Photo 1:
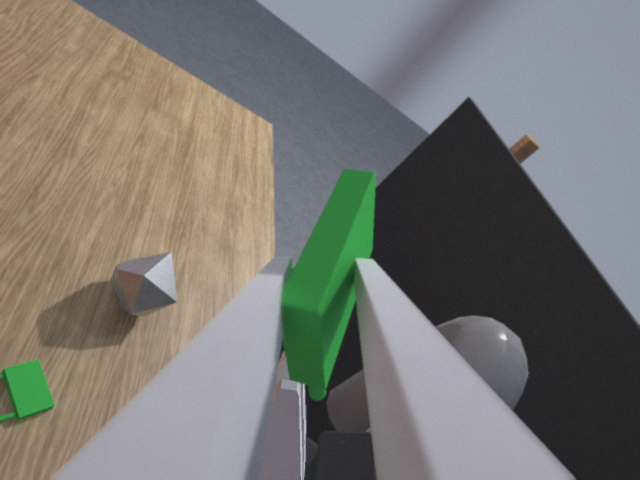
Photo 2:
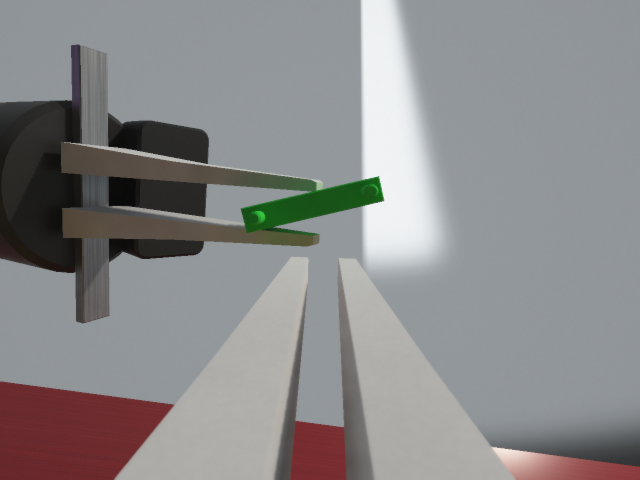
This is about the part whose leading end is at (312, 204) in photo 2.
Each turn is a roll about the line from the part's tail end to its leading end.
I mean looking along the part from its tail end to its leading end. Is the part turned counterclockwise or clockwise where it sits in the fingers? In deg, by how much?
16.6° clockwise
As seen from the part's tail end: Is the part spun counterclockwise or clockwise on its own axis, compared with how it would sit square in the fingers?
Clockwise
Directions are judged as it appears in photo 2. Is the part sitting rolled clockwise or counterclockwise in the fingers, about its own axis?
Counterclockwise
